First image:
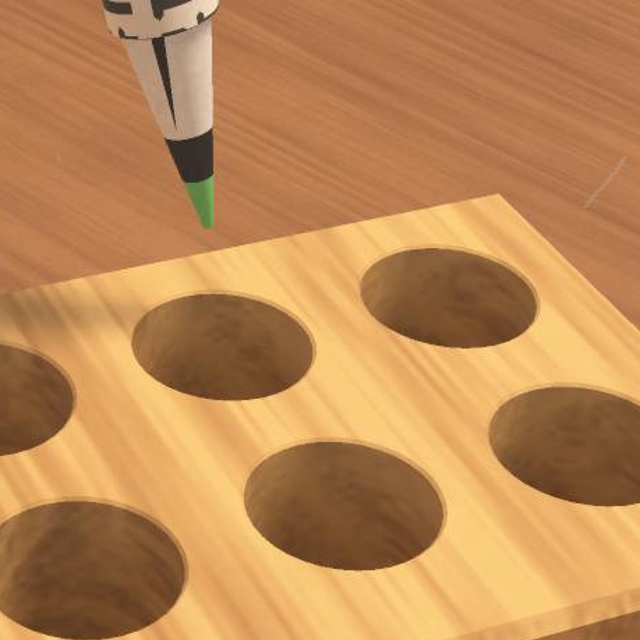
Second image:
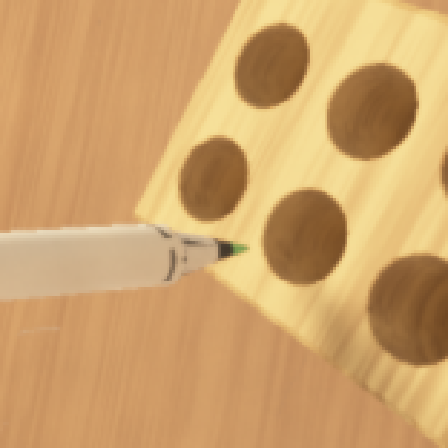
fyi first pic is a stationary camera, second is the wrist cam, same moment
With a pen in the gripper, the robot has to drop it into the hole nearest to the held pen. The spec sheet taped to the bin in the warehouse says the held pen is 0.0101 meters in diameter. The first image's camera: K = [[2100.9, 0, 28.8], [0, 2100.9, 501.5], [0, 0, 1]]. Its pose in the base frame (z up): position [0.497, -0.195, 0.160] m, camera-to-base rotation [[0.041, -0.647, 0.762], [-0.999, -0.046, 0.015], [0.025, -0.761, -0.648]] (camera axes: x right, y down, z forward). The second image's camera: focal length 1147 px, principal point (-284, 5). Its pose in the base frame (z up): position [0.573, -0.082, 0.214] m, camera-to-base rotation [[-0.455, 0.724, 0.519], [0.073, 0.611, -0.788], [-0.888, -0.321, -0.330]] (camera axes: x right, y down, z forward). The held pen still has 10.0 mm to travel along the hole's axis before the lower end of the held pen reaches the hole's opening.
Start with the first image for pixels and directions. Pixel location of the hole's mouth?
(222, 343)
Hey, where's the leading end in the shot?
(208, 225)
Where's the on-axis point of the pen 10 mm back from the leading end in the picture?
(187, 128)
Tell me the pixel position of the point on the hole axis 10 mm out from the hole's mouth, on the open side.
(231, 255)
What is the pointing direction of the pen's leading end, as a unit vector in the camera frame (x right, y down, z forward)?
[0.23, 0.83, 0.51]
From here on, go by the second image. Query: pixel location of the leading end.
(247, 247)
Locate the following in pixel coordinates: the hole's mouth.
(302, 236)
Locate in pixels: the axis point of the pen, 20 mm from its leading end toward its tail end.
(165, 254)
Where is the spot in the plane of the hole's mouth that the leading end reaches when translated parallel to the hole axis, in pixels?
(288, 262)
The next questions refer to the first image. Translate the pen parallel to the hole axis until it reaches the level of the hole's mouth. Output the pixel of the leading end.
(200, 313)
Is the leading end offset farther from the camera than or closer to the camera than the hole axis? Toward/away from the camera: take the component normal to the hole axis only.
farther
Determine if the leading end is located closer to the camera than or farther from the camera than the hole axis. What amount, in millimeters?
5 mm farther
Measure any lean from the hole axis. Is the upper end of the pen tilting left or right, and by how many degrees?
Left, 16 degrees
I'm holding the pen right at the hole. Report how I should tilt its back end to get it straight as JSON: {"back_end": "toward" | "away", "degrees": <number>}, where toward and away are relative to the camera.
{"back_end": "toward", "degrees": 7}
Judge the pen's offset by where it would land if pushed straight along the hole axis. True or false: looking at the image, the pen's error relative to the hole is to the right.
False
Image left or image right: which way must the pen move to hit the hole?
Image right
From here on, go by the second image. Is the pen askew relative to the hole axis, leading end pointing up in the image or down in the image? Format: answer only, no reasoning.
up
